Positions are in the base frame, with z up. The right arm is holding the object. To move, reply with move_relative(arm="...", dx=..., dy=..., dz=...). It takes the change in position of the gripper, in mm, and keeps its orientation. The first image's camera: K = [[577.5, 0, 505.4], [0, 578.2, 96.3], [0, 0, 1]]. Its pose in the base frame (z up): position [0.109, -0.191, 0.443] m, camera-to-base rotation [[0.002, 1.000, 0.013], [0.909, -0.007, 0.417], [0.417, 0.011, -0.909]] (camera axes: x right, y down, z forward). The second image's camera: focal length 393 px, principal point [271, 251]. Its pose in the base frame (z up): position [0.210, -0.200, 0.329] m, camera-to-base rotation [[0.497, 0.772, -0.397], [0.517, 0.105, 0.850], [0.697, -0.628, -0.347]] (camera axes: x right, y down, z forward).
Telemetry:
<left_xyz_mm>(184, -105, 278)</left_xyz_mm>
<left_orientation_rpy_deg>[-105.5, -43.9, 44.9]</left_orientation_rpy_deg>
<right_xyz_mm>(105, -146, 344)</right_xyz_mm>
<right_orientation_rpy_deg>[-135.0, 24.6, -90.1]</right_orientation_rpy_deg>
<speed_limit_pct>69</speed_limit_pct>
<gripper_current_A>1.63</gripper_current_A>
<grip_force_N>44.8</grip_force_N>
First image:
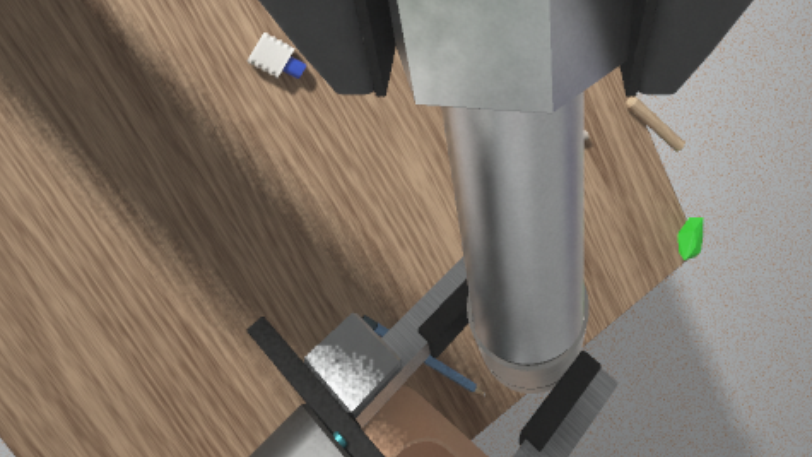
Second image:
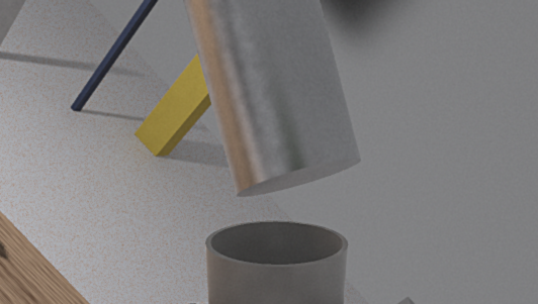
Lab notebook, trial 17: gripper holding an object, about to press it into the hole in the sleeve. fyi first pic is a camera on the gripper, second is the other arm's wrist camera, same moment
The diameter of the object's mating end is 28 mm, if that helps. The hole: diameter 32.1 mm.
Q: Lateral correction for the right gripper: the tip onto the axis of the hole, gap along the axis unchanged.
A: move_relative(arm="right", dx=-5, dy=1, dz=-4)
